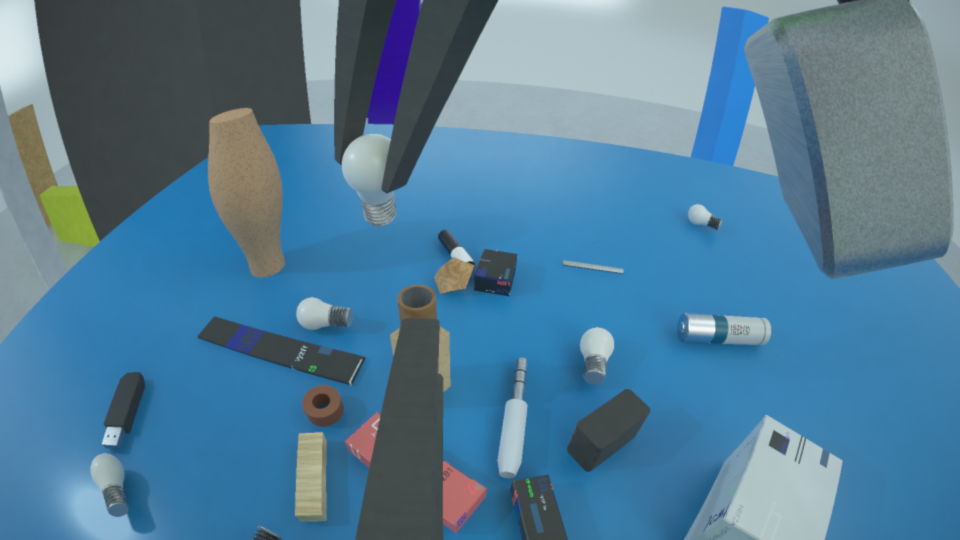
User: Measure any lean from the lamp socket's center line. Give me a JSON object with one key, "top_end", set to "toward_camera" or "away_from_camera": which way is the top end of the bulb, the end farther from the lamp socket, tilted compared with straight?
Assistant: {"top_end": "toward_camera"}
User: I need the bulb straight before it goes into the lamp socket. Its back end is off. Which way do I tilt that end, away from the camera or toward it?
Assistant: Away from the camera.
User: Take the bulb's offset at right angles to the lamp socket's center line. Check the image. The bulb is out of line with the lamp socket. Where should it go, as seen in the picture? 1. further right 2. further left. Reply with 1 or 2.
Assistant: 1
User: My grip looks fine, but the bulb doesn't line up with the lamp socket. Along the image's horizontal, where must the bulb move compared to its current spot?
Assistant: To the right of it.
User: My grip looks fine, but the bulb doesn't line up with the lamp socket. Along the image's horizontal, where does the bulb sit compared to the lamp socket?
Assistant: To the left of it.
